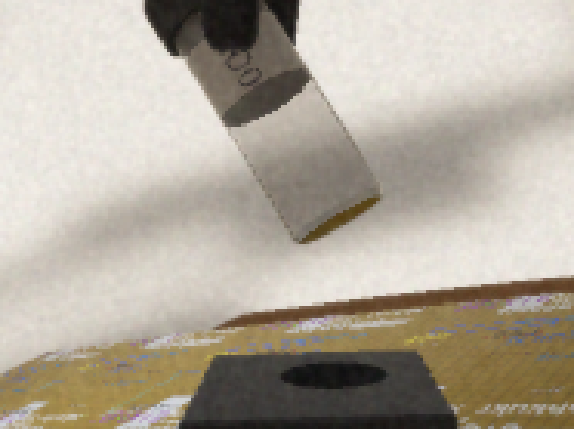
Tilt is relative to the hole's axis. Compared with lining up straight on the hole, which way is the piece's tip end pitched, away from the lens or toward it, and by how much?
Toward the lens, 12.3°

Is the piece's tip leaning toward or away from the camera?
It's leaning toward the camera.

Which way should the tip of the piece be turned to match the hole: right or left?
Left

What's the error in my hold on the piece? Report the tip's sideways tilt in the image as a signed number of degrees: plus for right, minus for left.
28.9°

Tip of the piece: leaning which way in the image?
Right

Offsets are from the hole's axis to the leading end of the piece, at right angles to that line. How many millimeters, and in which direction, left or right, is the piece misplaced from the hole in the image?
2 mm, right

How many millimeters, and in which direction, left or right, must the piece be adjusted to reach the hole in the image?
2 mm, left

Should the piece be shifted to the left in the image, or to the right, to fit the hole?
It should be shifted to the left.
